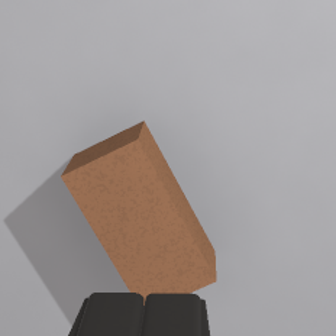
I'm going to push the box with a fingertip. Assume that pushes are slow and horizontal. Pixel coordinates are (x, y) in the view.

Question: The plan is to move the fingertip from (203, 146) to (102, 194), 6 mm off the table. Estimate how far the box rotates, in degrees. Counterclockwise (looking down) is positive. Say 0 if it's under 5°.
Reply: 57
